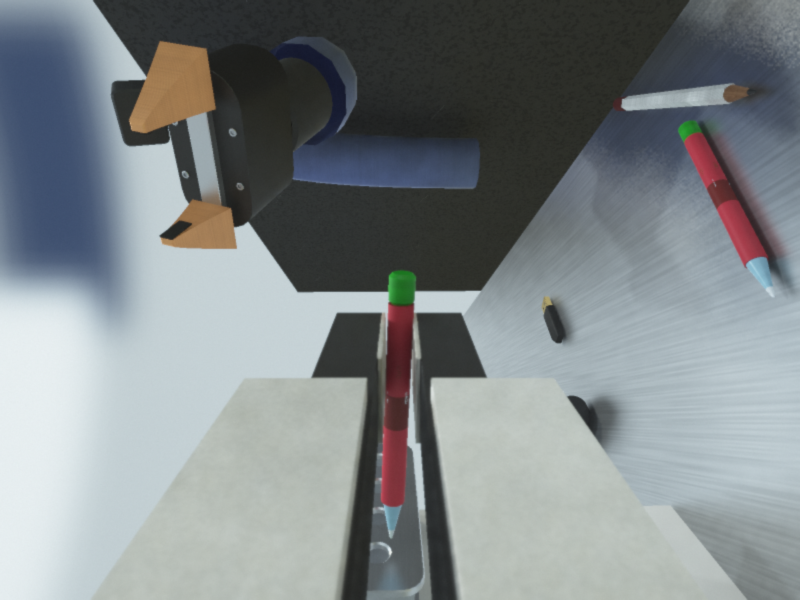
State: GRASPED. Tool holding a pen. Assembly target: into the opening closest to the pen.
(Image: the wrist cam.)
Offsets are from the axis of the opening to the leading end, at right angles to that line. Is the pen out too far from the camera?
Yes

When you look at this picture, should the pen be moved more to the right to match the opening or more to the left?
left

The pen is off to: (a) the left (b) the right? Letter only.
b

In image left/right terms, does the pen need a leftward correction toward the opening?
Yes

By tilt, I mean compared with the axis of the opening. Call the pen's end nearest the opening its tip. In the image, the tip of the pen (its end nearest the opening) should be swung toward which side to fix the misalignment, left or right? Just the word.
right

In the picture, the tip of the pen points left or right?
left
